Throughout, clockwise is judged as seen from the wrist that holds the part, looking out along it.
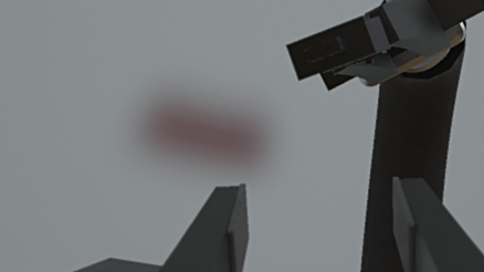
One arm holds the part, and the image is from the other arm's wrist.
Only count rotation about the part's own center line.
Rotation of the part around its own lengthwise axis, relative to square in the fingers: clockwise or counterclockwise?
counterclockwise
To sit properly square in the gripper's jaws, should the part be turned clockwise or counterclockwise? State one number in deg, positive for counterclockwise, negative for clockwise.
-8
